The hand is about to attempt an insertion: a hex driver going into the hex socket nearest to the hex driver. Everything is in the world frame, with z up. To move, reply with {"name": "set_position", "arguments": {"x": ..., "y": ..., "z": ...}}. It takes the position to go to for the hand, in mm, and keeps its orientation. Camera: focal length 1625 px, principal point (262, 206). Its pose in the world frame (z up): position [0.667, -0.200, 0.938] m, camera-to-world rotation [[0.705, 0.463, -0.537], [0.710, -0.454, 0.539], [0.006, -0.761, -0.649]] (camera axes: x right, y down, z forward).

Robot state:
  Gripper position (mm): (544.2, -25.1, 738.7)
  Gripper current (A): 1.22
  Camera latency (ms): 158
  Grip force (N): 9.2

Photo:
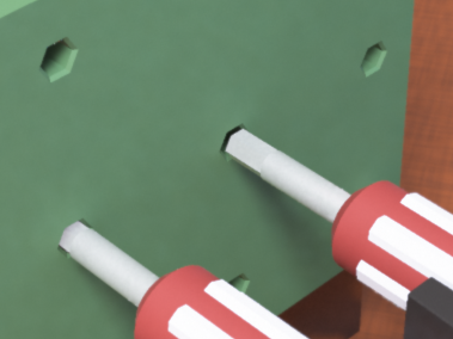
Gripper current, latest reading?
1.22 A

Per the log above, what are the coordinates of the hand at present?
(544.2, -25.1, 738.7)

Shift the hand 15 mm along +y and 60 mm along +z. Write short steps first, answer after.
Now at (544.2, -25.1, 738.7)
Move by (0.0, 15.0, 60.0)
x: 544.2 + 0.0 = 544.2
y: -25.1 + 15.0 = -10.1
z: 738.7 + 60.0 = 798.7
=> {"name": "set_position", "arguments": {"x": 544.2, "y": -10.1, "z": 798.7}}

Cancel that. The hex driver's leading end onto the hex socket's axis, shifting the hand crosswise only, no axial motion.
{"name": "set_position", "arguments": {"x": 544.2, "y": -25.3, "z": 738.8}}
